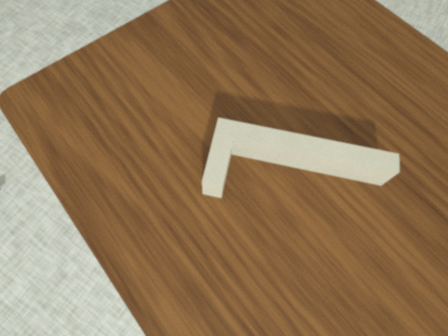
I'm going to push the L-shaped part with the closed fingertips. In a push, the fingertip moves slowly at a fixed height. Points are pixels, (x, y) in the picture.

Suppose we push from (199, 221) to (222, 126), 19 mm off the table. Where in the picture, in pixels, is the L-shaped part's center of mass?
(282, 155)

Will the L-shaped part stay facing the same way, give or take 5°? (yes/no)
no
